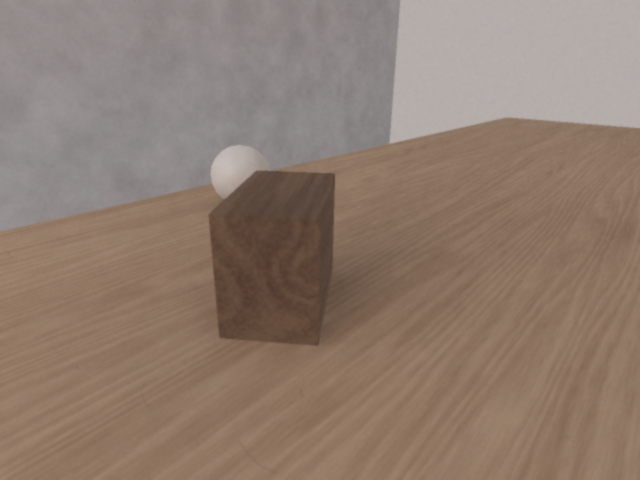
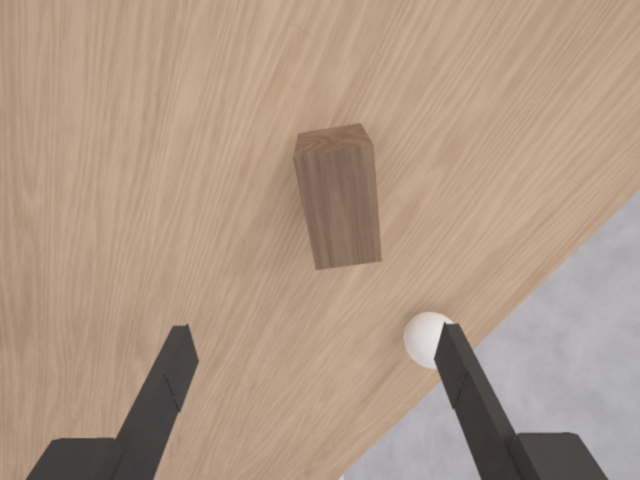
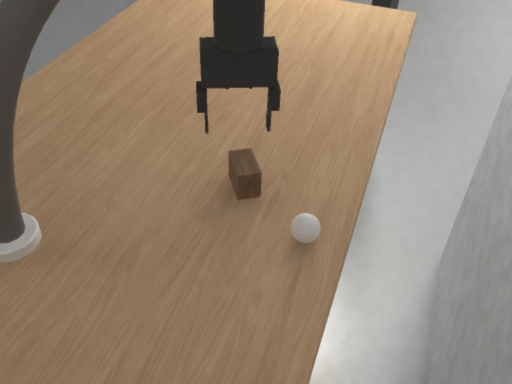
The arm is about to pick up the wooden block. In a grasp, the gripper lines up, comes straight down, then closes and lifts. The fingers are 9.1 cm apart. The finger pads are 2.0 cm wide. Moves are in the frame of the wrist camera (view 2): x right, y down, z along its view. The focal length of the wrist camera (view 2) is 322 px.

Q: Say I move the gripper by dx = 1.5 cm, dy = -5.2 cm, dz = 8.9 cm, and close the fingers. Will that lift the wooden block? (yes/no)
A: yes

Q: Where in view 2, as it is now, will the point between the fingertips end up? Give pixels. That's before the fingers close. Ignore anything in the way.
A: (340, 218)

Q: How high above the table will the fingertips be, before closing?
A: 2.6 cm

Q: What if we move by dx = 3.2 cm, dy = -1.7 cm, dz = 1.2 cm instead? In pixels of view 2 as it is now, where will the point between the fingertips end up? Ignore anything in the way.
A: (395, 290)

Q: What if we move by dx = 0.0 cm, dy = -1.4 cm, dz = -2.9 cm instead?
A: (315, 325)

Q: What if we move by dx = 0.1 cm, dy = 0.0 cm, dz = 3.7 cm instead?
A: (320, 317)

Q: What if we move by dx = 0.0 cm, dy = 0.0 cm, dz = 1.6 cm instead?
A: (317, 330)

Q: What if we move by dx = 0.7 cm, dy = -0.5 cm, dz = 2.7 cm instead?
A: (331, 311)

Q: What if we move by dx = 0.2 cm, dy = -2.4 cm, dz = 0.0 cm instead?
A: (323, 277)

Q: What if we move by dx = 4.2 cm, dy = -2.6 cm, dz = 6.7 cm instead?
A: (390, 261)
